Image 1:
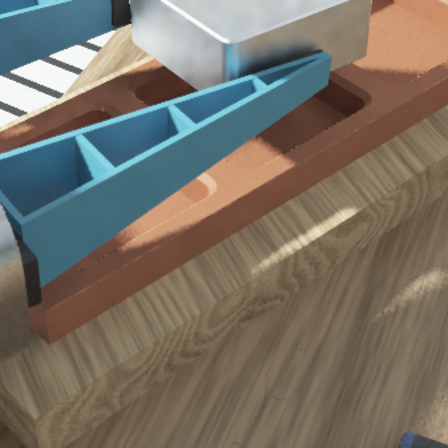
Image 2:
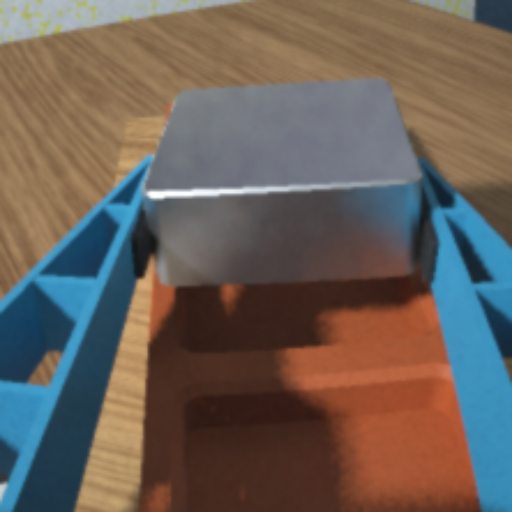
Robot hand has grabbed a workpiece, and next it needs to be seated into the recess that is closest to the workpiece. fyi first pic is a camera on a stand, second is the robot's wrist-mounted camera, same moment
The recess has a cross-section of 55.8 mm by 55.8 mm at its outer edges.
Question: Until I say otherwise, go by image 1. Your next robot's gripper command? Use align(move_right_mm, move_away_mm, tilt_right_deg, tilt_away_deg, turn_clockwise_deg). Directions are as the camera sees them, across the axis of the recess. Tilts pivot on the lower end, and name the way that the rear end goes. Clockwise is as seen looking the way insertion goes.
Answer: align(1.7, -1.6, 3, -3, -7)
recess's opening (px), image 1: (249, 92)
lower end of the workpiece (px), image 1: (247, 48)
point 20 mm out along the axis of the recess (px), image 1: (253, 38)
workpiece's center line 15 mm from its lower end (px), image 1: (248, 3)
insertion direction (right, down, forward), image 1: [-0.01, 0.68, 0.73]
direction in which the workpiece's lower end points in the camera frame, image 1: [0.04, 0.72, 0.69]
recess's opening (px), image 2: (295, 267)
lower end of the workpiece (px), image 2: (287, 214)
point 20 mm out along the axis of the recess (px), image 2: (297, 197)
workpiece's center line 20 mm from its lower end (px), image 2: (282, 138)
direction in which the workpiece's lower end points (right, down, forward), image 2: [0.08, 0.92, 0.39]
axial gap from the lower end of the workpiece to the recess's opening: 15.5 mm
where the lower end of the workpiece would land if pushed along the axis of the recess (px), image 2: (286, 267)
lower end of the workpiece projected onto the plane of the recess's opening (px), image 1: (244, 89)
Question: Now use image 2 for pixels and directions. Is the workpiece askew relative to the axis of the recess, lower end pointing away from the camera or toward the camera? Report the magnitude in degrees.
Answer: away, 1°
